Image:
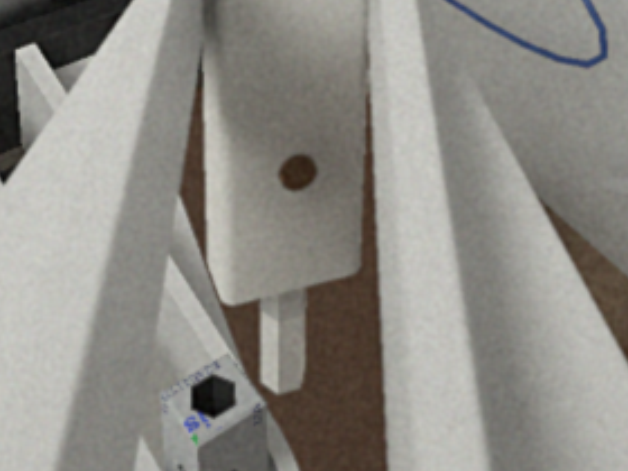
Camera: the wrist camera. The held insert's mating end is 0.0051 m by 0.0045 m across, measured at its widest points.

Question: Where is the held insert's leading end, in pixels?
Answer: (282,376)
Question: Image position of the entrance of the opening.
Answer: (213,395)
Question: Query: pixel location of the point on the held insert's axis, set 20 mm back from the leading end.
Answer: (283,231)
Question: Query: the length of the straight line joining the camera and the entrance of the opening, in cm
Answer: 13.7 cm
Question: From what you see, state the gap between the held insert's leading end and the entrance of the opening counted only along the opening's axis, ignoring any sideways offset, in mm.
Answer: 3 mm
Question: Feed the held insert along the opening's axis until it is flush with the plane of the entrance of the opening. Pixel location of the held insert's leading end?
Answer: (282,396)
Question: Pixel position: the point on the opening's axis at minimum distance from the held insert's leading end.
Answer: (212,376)
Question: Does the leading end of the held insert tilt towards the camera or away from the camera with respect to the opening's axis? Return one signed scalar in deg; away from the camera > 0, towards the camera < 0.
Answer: -3
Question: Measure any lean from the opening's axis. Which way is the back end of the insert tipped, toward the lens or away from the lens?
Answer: Away from the lens
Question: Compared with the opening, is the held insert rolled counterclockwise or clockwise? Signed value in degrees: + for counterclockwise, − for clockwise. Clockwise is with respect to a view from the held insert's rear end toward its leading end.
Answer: -16
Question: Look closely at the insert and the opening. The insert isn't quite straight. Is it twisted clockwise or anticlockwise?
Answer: clockwise
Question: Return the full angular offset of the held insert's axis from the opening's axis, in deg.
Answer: 4°
